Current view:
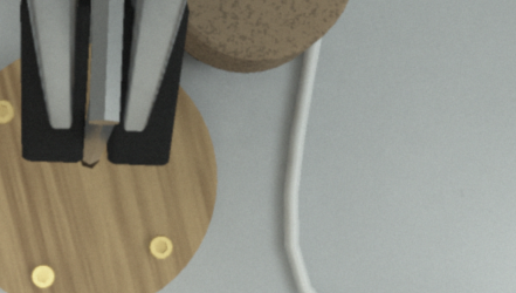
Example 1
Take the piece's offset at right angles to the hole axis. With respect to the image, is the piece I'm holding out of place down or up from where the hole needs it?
down

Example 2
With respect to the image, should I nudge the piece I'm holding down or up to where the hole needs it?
up

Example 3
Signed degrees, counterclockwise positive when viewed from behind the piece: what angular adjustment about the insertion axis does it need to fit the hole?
+16

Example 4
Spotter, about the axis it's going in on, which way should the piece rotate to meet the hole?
Counterclockwise

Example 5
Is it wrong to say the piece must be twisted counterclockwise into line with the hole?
No
